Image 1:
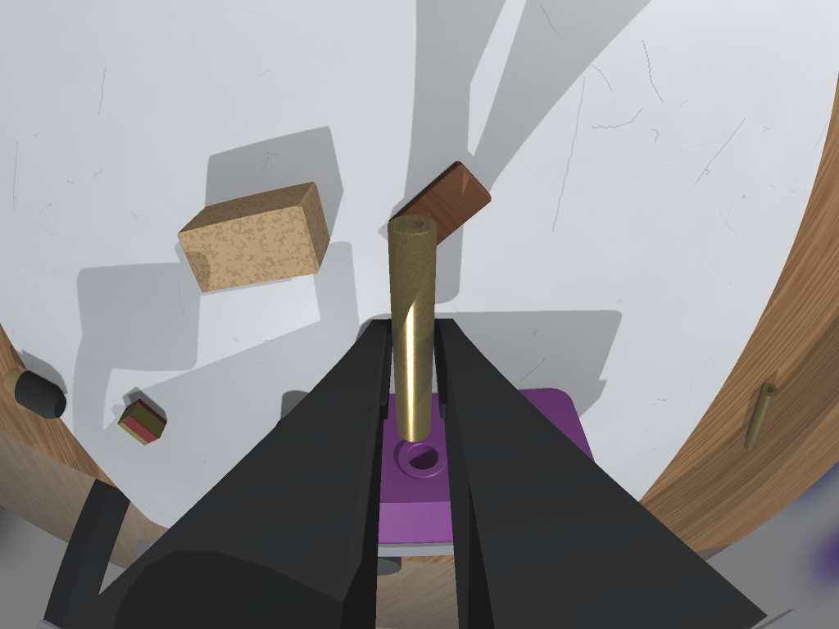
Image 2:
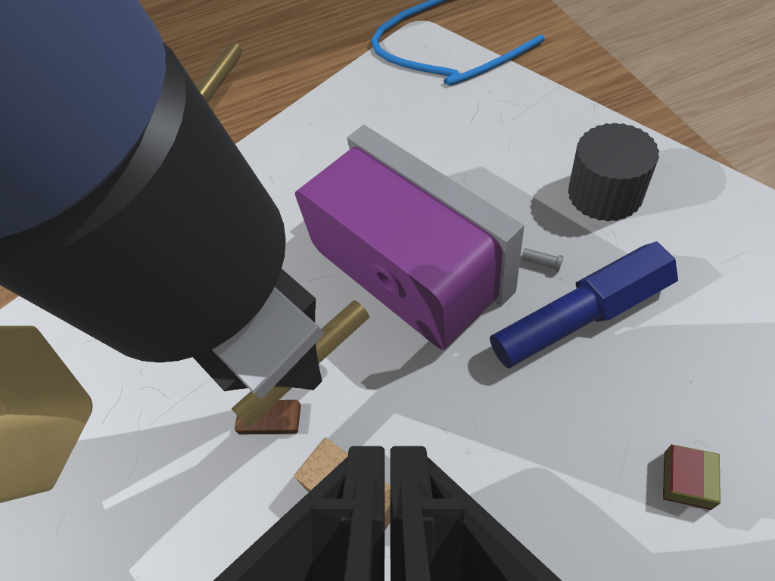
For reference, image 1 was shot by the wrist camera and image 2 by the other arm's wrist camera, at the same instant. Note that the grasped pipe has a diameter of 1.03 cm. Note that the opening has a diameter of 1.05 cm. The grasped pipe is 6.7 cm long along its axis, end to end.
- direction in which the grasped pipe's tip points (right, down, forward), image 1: [0.00, 0.81, 0.59]
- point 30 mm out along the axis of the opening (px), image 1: (423, 398)
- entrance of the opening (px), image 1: (422, 456)

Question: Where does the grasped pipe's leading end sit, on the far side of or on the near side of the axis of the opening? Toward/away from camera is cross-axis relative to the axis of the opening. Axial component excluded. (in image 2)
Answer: near side
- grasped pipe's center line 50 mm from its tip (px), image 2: (272, 388)
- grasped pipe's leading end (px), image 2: (361, 309)
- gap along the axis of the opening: 18 mm
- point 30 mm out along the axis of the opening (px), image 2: (336, 325)
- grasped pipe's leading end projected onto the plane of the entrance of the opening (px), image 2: (389, 283)
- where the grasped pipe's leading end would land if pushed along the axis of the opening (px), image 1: (414, 459)
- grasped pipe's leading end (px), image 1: (413, 428)
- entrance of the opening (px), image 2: (385, 281)
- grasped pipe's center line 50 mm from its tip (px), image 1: (412, 292)

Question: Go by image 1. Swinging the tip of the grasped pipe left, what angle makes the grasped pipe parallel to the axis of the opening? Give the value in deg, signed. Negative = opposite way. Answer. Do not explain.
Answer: 0
